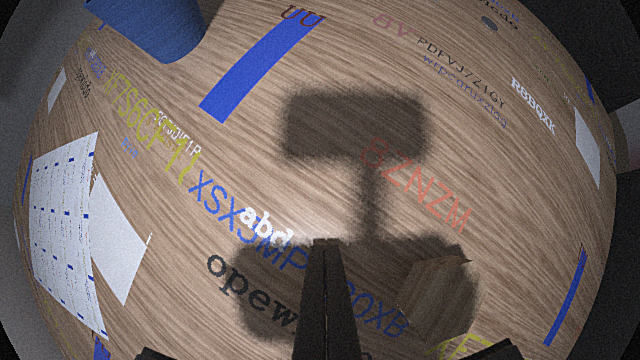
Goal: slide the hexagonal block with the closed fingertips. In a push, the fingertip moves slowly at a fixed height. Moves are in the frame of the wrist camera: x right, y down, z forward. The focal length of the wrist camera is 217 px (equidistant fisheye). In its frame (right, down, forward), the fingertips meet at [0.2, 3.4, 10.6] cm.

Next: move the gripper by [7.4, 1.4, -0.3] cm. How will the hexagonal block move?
It slides, and turns clockwise by about 35° (seen from above).

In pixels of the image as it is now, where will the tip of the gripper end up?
[451, 264]

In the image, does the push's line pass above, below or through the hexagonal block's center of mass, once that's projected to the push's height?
Above it

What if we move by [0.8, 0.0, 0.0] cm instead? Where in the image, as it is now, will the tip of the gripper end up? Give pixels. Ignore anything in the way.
[339, 248]
